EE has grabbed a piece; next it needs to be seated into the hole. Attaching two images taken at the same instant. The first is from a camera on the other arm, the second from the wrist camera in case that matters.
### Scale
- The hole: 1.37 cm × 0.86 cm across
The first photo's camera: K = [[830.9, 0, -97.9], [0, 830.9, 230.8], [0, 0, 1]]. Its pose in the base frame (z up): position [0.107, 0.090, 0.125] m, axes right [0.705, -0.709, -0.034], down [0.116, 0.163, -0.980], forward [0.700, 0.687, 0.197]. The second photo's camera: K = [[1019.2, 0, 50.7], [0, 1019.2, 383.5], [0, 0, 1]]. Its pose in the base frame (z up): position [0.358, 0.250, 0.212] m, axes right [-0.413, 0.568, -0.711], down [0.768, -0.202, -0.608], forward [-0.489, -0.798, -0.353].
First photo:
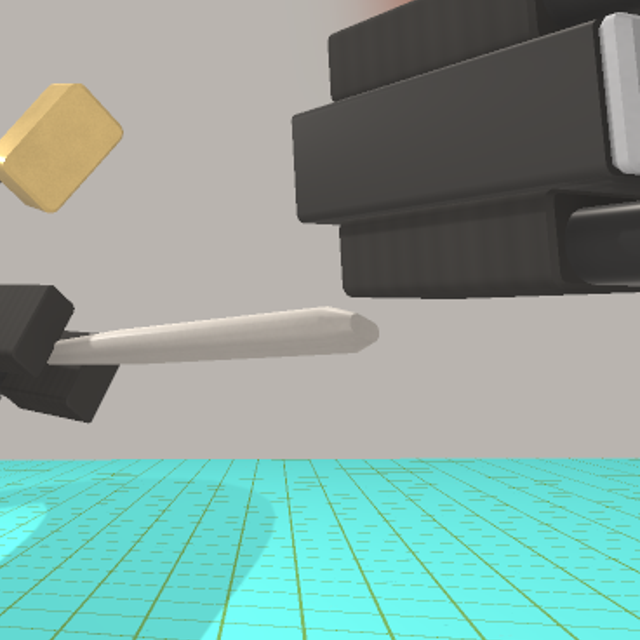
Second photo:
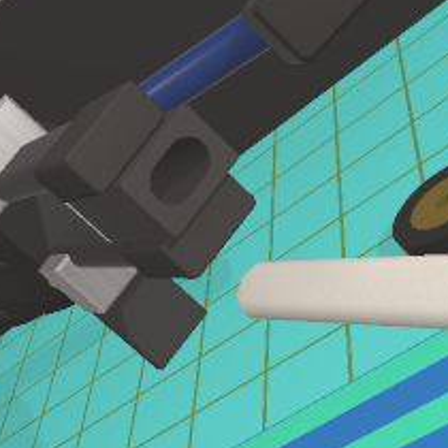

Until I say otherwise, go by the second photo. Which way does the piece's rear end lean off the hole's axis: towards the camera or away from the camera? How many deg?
Away, 6°

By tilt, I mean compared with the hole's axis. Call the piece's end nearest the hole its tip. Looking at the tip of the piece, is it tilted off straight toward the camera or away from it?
Toward

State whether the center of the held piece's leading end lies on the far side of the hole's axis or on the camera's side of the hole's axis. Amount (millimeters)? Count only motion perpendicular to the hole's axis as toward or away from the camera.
Far side, 7.0 mm

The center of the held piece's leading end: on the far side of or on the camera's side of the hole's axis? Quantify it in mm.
Far side, 7.0 mm

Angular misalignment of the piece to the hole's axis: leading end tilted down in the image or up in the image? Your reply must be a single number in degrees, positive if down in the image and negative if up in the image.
0

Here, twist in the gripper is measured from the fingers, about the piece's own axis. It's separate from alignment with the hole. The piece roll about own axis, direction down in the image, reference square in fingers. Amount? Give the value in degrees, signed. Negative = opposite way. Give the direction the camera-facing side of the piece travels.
-12

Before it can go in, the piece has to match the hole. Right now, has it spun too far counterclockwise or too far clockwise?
counterclockwise

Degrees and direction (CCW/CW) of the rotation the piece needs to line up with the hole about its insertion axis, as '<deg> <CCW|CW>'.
23 CW

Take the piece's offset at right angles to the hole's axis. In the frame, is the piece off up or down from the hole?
down

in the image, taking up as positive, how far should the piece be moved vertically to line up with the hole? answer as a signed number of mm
+22.3 mm
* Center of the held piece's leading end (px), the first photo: (364, 327)
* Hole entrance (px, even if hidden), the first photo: (351, 172)
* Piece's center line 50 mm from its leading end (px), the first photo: (142, 346)
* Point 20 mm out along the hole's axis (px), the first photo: (246, 194)
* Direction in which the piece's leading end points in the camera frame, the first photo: [0.39, -0.18, -0.90]
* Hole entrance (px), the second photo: (180, 170)
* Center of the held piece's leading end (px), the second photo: (246, 290)
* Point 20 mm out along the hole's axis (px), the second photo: (227, 159)
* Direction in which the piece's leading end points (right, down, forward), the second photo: [-0.36, -0.09, 0.93]
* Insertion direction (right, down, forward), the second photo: [-0.26, -0.11, 0.96]
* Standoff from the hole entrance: 9.2 mm
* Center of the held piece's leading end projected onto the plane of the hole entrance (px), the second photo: (224, 289)
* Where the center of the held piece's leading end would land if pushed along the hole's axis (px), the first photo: (421, 327)

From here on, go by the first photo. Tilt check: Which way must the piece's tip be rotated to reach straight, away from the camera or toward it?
The tip must be rotated 5° toward the camera.

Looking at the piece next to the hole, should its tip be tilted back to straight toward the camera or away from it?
Its tip should be tilted back toward the camera.
